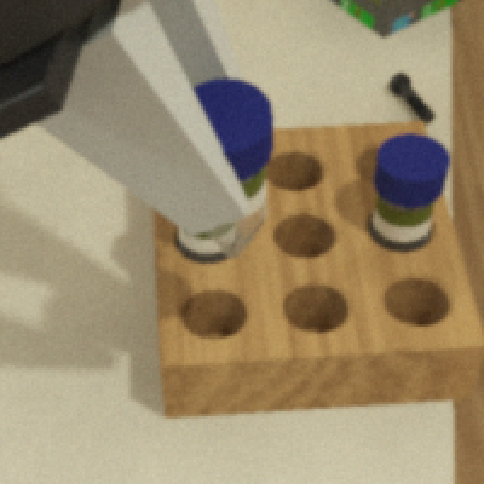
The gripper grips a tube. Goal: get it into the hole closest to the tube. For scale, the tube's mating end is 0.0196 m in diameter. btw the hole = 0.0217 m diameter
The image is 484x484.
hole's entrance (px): (214, 311)
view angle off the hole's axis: 42.5°
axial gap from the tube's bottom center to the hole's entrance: 34.9 mm
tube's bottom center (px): (234, 251)
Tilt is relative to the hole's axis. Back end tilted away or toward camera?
toward
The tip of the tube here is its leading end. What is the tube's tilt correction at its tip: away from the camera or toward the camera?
The tip needs 9.1° toward the camera.
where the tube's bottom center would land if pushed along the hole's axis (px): (234, 330)
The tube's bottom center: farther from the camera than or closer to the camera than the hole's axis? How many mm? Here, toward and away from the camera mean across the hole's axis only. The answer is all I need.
closer, 8.7 mm
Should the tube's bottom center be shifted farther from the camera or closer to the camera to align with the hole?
farther
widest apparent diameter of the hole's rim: 66 px
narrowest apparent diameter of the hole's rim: 49 px
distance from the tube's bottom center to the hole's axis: 10.9 mm
